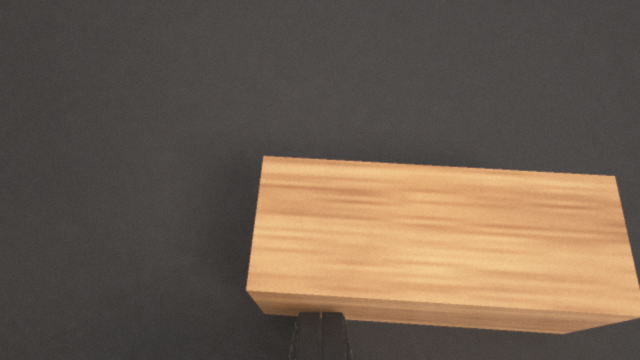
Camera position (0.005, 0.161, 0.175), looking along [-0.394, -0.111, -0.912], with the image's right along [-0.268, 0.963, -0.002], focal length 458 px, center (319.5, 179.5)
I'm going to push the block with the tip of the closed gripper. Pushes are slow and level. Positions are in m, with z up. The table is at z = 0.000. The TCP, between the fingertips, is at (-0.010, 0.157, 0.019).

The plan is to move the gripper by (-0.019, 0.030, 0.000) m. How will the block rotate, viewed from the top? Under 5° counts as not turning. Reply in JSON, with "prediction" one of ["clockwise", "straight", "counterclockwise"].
{"prediction": "straight"}
